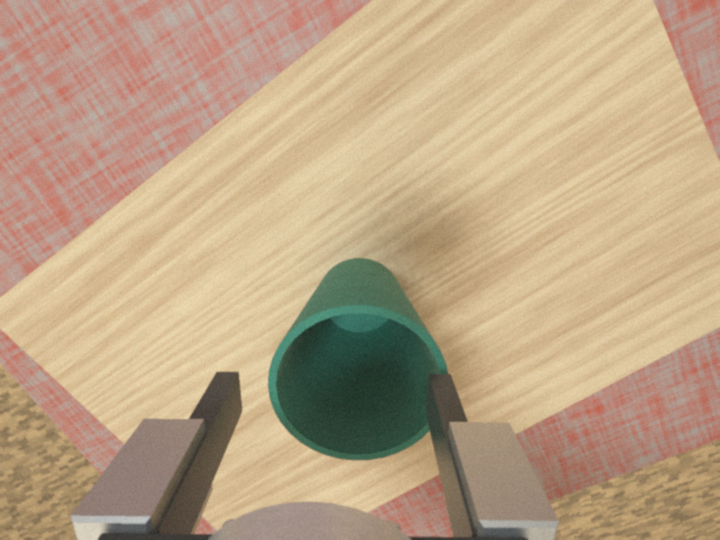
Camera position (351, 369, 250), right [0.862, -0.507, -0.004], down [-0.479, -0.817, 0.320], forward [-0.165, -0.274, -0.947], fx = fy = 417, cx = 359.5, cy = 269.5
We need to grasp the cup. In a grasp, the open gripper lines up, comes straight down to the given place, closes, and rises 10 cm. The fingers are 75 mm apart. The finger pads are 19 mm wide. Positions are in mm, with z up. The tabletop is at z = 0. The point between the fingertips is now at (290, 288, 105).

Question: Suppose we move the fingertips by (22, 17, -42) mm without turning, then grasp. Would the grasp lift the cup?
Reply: Yes
